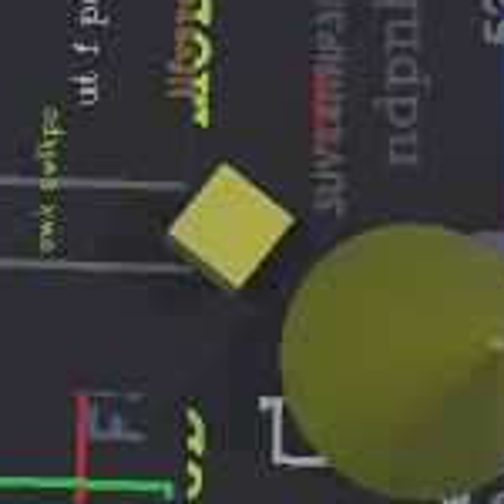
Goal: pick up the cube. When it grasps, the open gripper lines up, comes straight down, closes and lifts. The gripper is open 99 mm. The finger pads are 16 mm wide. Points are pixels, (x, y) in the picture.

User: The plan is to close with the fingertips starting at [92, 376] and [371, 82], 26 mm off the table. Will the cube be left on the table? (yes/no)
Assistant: yes
